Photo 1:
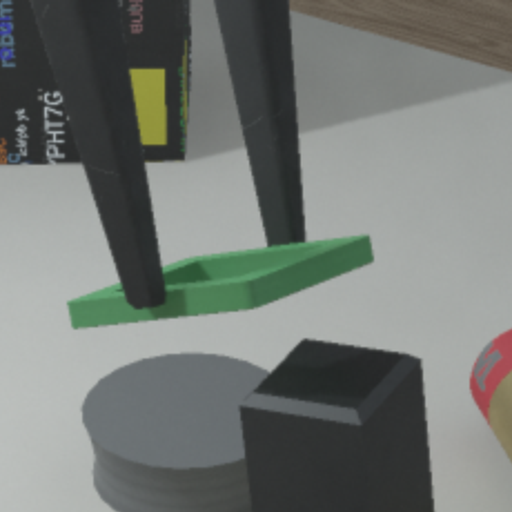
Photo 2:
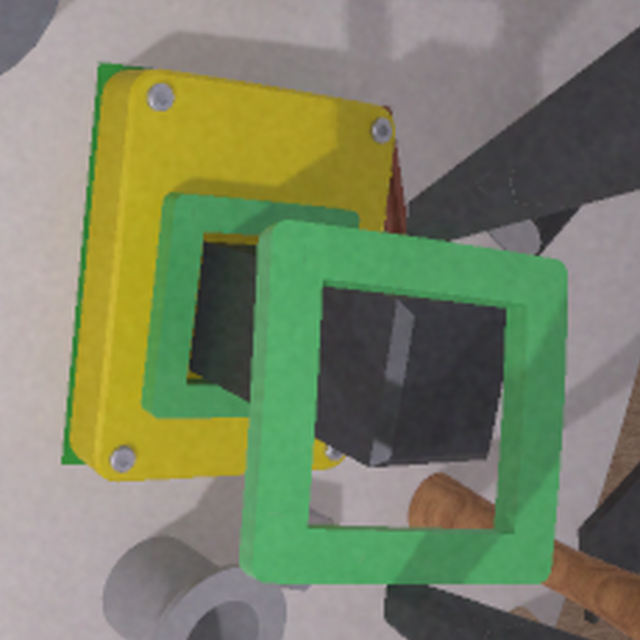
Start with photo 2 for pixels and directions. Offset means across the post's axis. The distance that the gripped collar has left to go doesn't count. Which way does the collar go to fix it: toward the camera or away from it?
Away from the camera, 20.8 mm.
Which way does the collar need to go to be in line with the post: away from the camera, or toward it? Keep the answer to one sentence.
It needs to go away from the camera.
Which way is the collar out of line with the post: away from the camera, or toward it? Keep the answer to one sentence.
It is out of line toward the camera.
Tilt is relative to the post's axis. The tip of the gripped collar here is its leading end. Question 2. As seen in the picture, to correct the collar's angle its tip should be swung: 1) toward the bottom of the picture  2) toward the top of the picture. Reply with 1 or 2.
2
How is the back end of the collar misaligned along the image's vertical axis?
Tilted up
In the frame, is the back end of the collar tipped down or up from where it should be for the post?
up
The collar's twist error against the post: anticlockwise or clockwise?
The twist error is clockwise.
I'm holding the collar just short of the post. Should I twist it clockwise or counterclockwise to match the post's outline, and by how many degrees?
Counterclockwise, 3 degrees.
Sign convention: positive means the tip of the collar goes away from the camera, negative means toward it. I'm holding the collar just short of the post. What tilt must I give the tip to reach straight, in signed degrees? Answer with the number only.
-18
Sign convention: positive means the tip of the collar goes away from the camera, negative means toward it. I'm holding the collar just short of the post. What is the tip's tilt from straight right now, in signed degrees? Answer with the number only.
18
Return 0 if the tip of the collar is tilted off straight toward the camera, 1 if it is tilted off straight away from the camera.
1
